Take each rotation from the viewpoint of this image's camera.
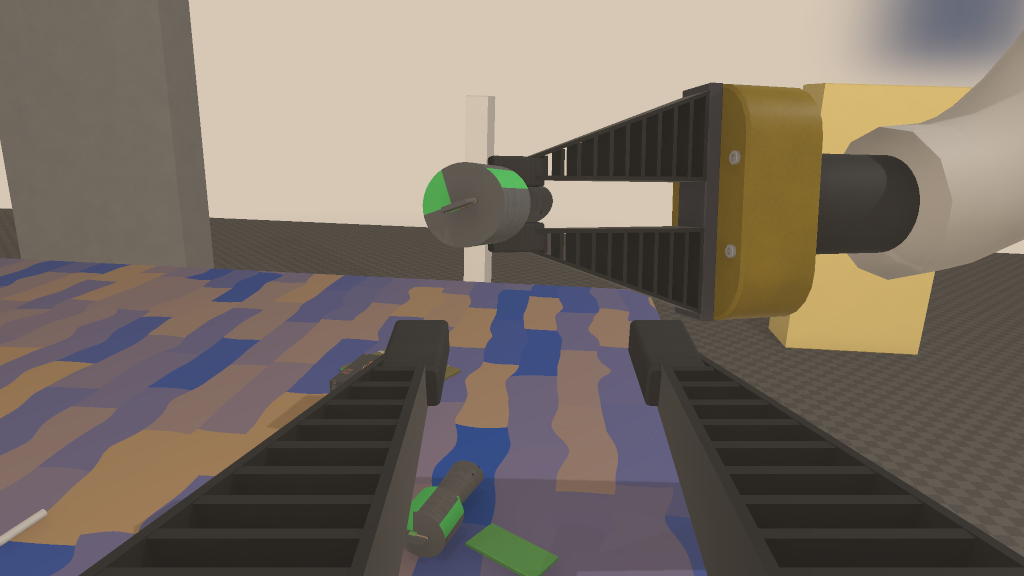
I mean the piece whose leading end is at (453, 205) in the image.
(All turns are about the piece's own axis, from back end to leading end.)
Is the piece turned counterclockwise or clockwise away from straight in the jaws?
Counterclockwise
